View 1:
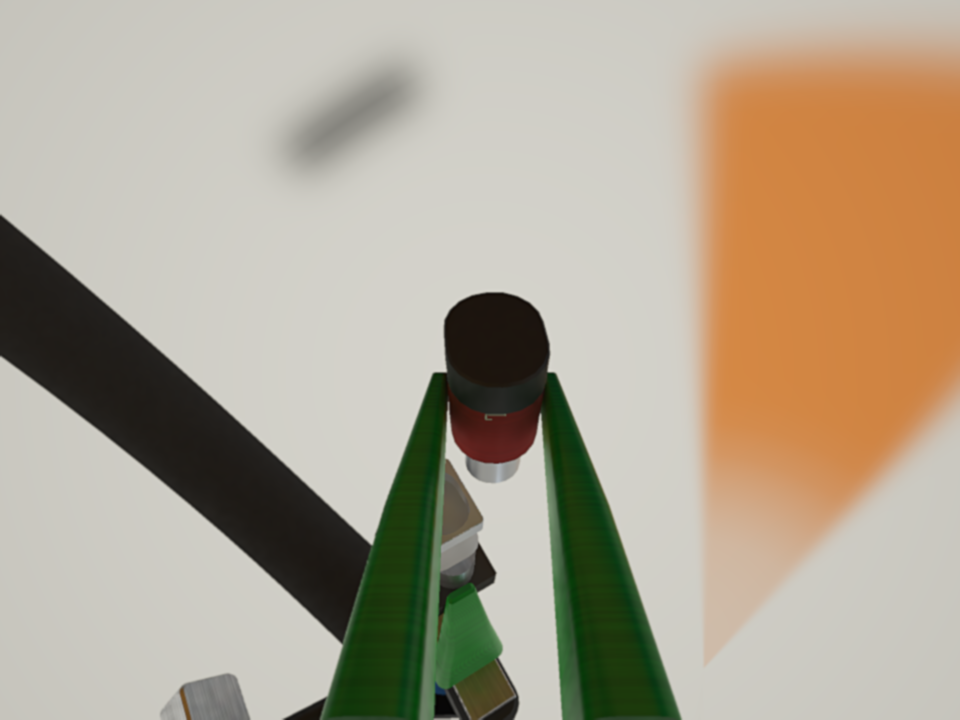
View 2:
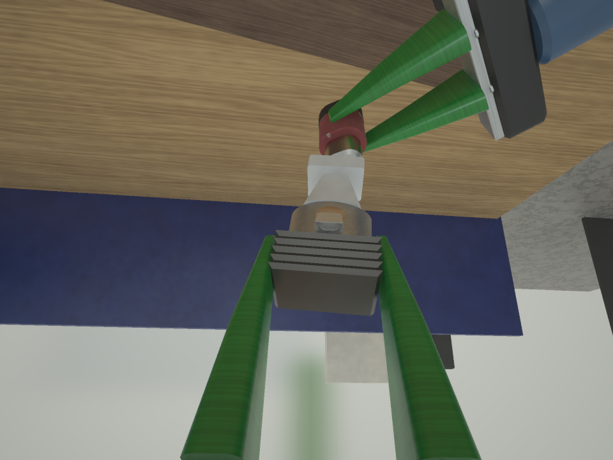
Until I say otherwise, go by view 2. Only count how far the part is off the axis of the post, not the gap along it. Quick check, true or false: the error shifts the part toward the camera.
True
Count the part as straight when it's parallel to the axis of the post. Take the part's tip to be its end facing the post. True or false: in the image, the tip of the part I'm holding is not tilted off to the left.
True
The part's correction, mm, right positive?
5 mm
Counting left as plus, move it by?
-5 mm
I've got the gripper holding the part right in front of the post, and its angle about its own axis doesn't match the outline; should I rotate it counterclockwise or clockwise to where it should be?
Rotate it 23° counterclockwise.
